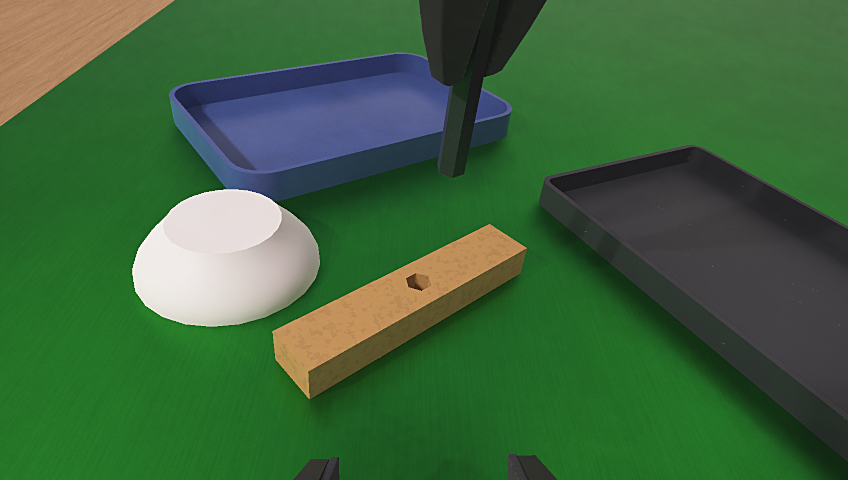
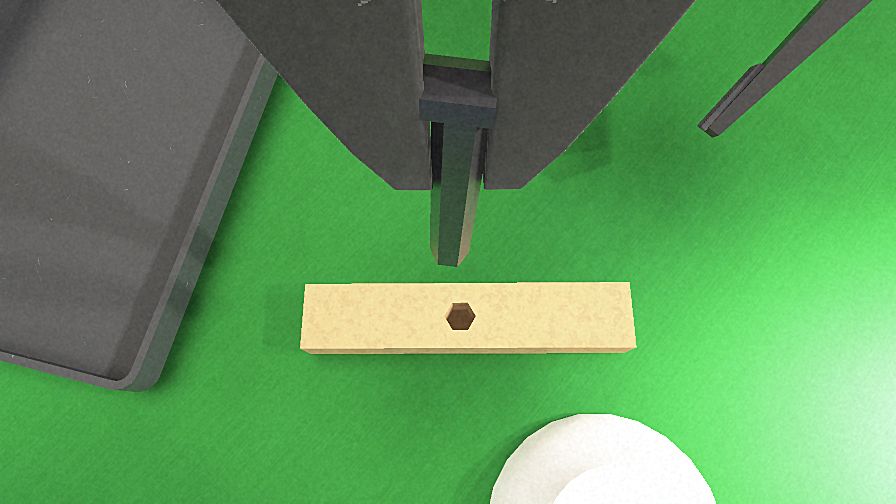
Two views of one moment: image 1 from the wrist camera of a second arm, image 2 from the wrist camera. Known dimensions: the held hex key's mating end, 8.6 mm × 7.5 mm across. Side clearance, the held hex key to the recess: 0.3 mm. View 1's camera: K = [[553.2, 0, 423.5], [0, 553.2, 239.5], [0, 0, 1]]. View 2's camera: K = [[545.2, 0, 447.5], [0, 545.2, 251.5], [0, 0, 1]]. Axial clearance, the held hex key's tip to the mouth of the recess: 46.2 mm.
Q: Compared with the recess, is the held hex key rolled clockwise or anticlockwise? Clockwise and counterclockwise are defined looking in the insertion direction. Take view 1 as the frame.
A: clockwise
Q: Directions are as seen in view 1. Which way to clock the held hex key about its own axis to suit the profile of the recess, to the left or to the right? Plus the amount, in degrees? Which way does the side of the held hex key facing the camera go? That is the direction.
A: right, 7°
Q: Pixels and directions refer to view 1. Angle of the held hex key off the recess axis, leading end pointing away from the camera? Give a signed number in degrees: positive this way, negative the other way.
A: +6
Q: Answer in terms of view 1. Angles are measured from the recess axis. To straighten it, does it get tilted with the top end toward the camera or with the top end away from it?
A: Top away
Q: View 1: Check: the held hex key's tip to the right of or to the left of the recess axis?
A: right
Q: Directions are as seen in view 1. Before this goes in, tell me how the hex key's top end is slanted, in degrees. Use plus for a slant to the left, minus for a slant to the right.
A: -2°
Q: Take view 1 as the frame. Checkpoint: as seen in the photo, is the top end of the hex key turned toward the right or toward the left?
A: right
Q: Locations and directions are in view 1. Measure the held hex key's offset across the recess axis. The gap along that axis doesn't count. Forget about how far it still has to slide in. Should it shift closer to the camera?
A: No
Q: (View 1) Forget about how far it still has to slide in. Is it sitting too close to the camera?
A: Yes
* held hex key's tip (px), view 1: [450, 170]
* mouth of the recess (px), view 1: [418, 281]
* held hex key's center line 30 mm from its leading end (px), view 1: [467, 76]
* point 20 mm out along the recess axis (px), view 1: [423, 235]
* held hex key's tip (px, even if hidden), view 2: [449, 251]
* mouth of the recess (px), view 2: [460, 316]
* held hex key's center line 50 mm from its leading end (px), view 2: [462, 105]
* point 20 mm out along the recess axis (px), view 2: [460, 301]
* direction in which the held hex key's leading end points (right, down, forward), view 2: [-0.03, 0.40, 0.92]
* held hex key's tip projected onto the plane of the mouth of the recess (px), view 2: [452, 298]
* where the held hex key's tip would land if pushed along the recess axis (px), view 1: [434, 287]
